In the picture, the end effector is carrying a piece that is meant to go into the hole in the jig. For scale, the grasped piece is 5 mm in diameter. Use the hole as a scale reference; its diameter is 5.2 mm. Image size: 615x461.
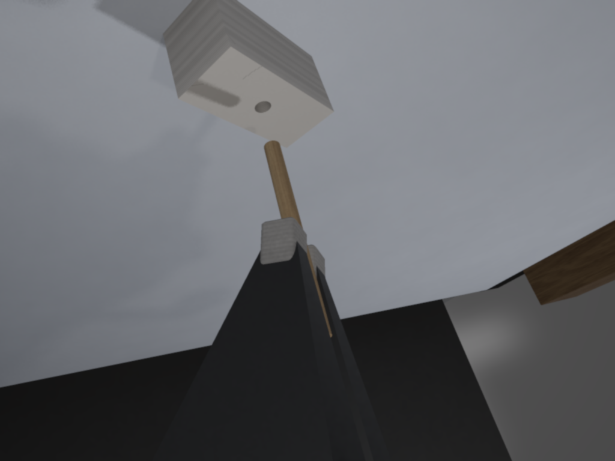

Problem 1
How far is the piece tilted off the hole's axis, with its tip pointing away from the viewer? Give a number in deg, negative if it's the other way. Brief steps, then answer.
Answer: Tip at x=272, y=146
20 mm back along its center line: x=285, y=198
If it were straight, that would be at x=290, y=203
The difference has a component of 5.2 px toward the viewer
At about 1.66 px/mm, that's 5.2 / 1.66 = 3.1 mm
Its back end leans asin(3.1 / 20) = 9° that way, so its tip points away from the viewer
=> 9
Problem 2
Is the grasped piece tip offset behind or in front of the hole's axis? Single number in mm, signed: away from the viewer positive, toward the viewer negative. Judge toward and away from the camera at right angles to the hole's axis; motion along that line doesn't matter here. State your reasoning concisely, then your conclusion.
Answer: Tip at x=272, y=146, hole at x=262, y=107
Gap along the axis ≈ 14.0 mm
Pushed straight in, it lands at x=260, y=110
Its miss has a component of 2.3 px away from the viewer
Scale that way ≈ 2.11 px/mm
Offset = 2.3 / 2.11 = 1.1 mm
=> 1.1
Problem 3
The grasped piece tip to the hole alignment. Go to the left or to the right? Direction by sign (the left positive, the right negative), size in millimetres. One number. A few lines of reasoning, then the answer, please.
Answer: Tip at x=272, y=146, hole at x=262, y=107
Gap along the axis ≈ 14.0 mm
Pushed straight in, it lands at x=260, y=110
Its miss has a component of 3.4 px to the left
Scale that way ≈ 3.23 px/mm
Offset = 3.4 / 3.23 = 1.1 mm
=> -1.1
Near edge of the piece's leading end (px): x=270, y=140
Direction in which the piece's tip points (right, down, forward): [-0.24, -0.82, 0.53]
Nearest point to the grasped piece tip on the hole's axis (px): x=274, y=143
